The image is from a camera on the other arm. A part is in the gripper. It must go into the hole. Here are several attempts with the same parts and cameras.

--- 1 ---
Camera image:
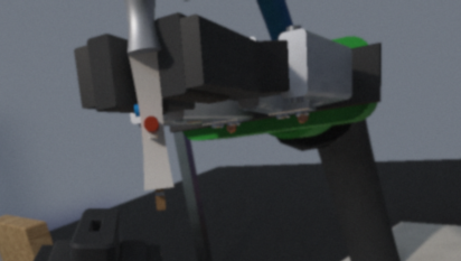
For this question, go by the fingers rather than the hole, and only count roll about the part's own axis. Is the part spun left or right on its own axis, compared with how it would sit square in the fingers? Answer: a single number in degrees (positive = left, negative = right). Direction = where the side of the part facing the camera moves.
-26

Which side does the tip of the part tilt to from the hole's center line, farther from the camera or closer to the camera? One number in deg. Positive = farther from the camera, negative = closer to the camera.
-10
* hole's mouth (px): (95, 224)

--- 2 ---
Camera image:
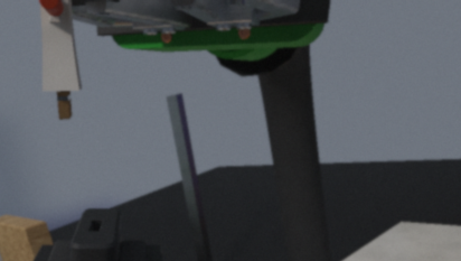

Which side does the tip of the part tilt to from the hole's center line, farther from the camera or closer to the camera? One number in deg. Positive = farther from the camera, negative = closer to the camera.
0
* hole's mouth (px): (95, 224)

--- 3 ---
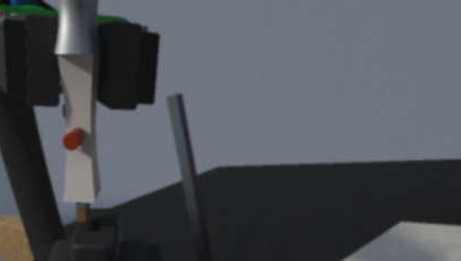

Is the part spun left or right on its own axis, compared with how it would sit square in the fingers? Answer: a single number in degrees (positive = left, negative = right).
17
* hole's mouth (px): (95, 224)

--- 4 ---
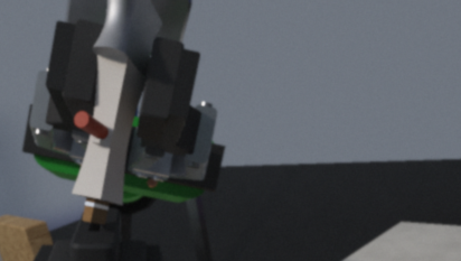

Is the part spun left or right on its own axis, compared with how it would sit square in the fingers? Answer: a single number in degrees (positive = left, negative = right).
20

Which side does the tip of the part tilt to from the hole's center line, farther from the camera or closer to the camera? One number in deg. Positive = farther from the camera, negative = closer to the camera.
-17
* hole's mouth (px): (95, 224)
